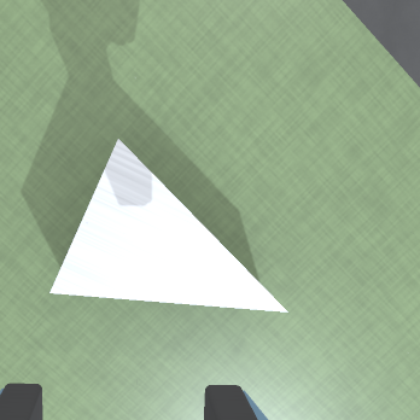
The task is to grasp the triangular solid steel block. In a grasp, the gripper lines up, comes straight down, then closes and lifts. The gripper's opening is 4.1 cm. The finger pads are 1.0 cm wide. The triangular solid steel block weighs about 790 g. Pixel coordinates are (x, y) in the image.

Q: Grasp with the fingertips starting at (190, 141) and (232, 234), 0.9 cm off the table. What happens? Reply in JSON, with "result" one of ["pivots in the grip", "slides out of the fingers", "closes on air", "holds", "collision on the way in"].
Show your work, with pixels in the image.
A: Way in: a finger hits the triangular solid steel block at (245, 274).
Answer: {"result": "collision on the way in"}
